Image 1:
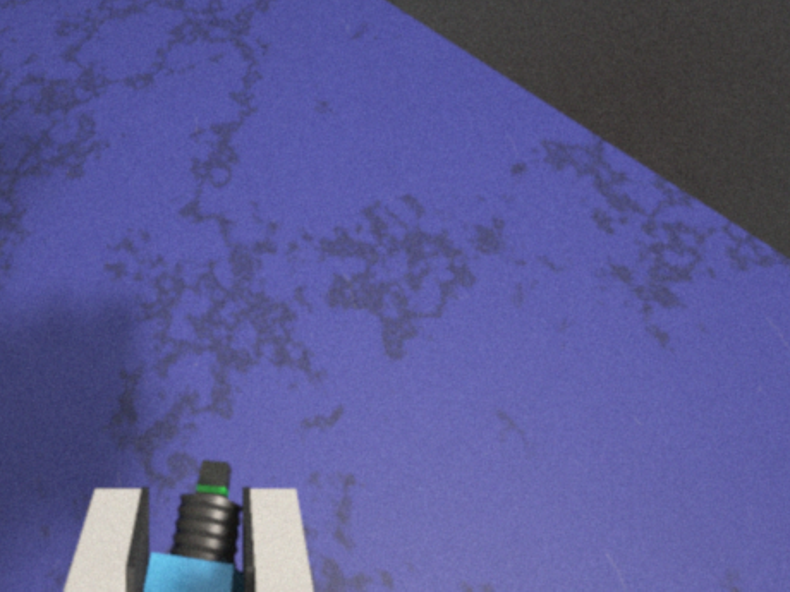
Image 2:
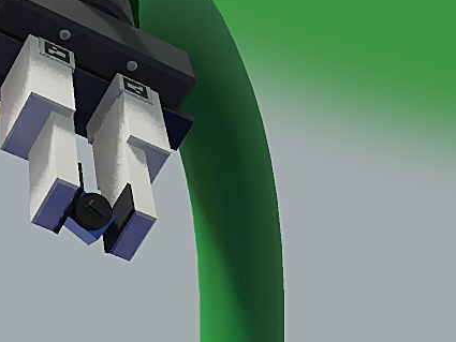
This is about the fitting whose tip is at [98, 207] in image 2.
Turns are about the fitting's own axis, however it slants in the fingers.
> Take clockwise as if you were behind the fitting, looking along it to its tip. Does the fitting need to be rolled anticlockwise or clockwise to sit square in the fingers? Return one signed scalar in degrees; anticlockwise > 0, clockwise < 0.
-19

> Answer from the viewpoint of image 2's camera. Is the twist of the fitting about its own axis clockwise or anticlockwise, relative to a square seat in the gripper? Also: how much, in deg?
19° clockwise

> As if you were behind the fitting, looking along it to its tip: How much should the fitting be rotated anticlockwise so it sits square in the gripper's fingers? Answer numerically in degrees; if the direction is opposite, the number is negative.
-19

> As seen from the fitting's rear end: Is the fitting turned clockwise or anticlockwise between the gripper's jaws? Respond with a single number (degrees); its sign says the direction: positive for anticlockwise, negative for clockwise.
19
